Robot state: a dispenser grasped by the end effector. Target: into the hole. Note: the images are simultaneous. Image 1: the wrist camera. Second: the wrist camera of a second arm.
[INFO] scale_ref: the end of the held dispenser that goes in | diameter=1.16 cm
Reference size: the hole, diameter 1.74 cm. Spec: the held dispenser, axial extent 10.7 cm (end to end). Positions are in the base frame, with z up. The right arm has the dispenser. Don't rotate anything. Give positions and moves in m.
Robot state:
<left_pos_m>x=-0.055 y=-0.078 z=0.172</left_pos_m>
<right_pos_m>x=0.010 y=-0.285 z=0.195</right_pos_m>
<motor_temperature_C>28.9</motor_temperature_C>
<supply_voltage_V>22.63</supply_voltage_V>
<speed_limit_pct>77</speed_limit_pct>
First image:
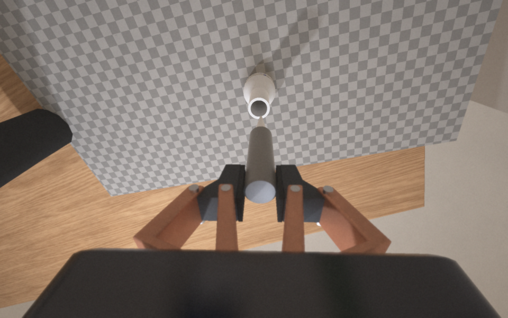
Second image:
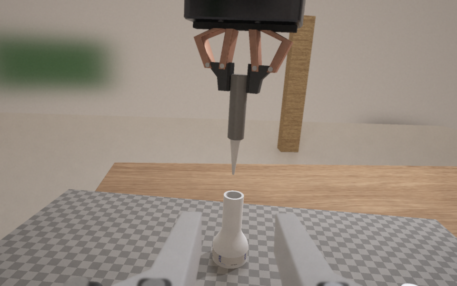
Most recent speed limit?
77%
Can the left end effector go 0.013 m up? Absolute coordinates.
x=-0.055 y=-0.078 z=0.185
